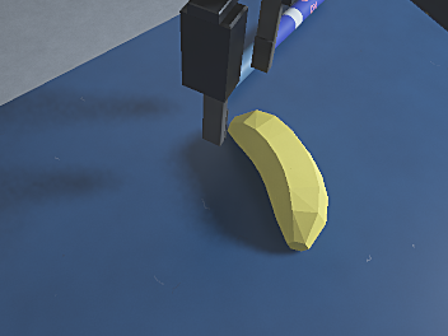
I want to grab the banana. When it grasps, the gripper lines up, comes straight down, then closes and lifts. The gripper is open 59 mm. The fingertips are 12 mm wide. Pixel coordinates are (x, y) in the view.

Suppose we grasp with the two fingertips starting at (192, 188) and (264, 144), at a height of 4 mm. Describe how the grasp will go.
A finger hits the banana on the way in.
